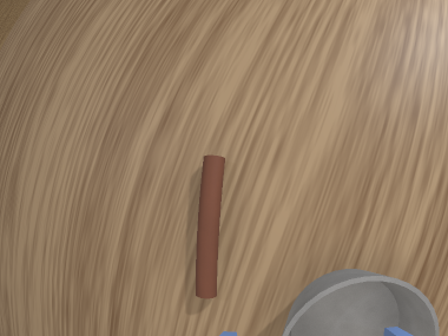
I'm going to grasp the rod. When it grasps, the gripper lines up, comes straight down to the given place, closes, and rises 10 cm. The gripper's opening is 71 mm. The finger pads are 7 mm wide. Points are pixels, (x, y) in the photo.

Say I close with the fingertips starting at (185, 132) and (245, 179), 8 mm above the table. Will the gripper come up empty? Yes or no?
Yes
